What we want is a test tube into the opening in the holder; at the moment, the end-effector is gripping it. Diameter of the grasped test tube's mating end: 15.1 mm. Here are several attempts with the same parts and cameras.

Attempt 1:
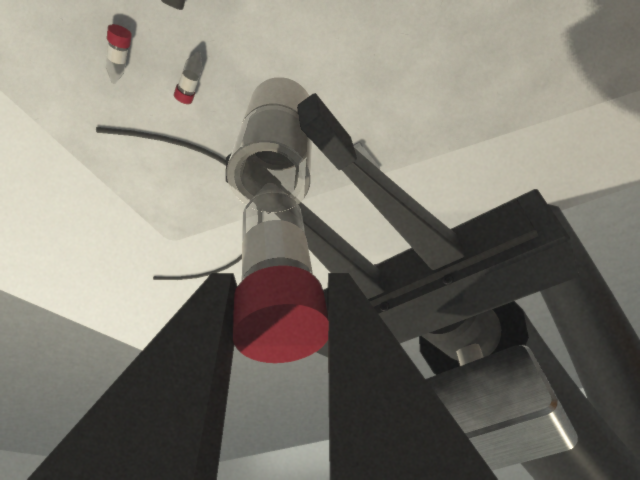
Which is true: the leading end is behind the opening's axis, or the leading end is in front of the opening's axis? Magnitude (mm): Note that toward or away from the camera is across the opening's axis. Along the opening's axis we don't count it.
behind, 2.5 mm

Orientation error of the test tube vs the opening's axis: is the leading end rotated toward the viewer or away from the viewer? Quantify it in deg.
away, 2°

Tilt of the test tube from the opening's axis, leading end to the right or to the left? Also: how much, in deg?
left, 8°

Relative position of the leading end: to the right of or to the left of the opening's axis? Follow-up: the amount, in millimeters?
right, 0.8 mm
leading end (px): (270, 188)

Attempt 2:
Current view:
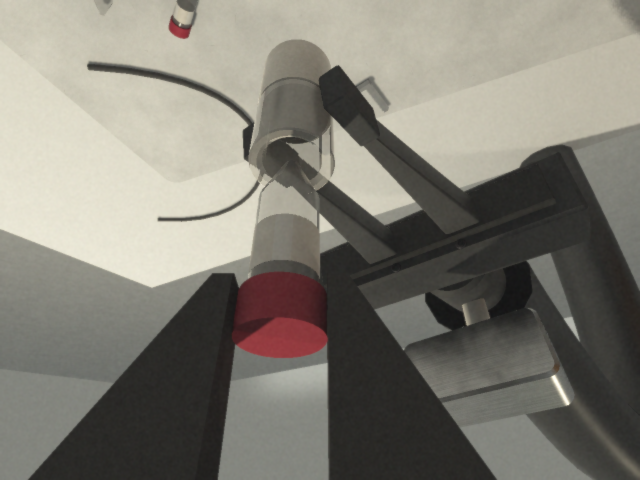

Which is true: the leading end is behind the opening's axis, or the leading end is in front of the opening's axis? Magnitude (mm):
0.0 mm

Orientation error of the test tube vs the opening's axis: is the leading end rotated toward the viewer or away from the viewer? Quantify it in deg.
0°

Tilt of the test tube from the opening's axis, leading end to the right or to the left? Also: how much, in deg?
0°

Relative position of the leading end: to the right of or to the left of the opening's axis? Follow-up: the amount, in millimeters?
0.0 mm
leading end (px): (291, 165)
